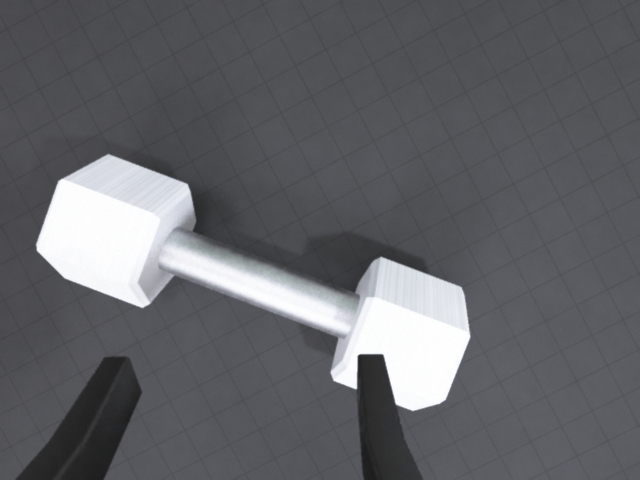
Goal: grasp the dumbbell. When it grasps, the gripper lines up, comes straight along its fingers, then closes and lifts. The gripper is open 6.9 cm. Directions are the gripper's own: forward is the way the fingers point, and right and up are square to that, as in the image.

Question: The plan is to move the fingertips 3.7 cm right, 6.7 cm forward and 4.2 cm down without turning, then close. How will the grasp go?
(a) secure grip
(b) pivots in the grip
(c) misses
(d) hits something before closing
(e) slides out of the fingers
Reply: d

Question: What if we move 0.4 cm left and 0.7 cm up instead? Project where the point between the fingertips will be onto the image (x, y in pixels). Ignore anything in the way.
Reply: [229, 360]

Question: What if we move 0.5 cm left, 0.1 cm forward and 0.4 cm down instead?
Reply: [232, 379]

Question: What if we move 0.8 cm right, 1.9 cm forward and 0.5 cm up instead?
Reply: [276, 319]

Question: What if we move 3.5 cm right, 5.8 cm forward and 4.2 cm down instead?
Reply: [349, 338]

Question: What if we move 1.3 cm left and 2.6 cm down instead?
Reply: [216, 426]

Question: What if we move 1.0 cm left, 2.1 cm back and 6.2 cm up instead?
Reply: [142, 243]

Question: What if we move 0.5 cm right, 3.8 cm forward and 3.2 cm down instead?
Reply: [281, 356]

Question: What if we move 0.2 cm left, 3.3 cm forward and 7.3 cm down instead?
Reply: [272, 427]
